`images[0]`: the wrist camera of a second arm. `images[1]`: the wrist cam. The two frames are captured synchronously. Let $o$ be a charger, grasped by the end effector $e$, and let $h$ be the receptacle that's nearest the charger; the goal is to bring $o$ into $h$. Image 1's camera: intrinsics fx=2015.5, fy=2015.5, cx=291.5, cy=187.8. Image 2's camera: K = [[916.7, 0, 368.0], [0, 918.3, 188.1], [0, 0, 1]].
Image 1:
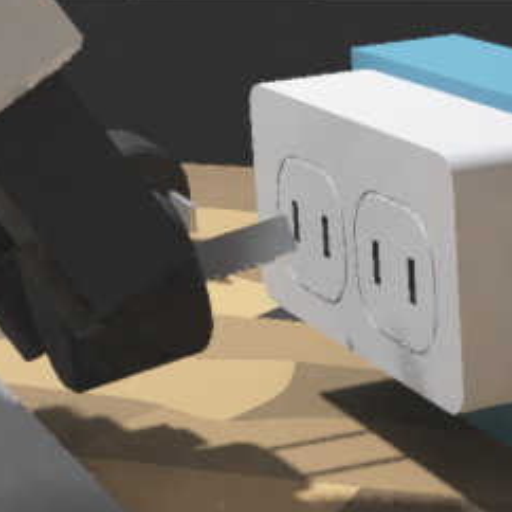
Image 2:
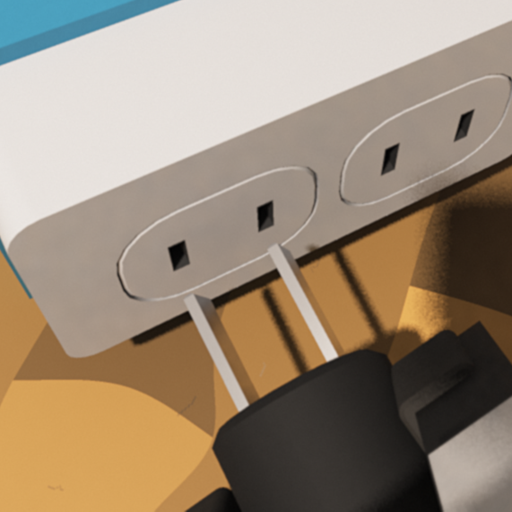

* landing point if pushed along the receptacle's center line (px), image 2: (219, 240)
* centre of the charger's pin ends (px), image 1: (280, 237)
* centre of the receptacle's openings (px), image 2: (223, 235)
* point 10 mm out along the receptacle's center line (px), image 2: (256, 296)
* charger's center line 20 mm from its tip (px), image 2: (307, 408)
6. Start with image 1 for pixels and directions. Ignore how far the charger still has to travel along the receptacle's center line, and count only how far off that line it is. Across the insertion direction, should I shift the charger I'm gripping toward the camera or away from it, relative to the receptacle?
I should shift it toward the camera.
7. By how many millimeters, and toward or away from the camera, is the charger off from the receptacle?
0.8 mm away from the camera.
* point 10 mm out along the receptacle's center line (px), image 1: (255, 238)
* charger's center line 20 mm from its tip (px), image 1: (170, 273)
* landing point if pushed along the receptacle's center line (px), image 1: (309, 232)
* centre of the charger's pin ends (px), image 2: (236, 272)
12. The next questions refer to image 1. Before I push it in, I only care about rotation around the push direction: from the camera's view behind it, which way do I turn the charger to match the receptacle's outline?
Clockwise
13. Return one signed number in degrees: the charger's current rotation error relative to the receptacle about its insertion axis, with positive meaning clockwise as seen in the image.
-21
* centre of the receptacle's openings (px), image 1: (310, 229)
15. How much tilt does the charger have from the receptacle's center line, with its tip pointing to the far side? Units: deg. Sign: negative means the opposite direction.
-2
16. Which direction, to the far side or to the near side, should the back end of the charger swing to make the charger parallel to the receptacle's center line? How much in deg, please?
2 deg to the near side
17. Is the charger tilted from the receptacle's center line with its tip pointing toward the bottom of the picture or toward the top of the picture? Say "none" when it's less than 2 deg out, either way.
up
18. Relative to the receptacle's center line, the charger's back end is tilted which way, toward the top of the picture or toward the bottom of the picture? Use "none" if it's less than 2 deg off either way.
down
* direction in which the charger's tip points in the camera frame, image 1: [0.90, -0.29, 0.32]
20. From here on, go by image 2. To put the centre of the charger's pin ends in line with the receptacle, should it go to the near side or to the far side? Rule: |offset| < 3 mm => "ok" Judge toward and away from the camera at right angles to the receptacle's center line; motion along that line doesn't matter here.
ok
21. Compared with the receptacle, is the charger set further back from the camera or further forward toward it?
Further back
